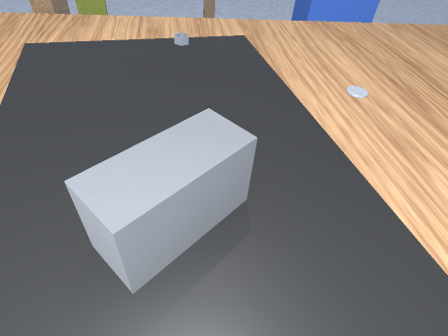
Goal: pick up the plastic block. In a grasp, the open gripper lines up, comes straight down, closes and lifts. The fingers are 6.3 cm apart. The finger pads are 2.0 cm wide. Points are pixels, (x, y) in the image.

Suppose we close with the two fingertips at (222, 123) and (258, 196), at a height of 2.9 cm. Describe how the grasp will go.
It slips out as the fingers close.
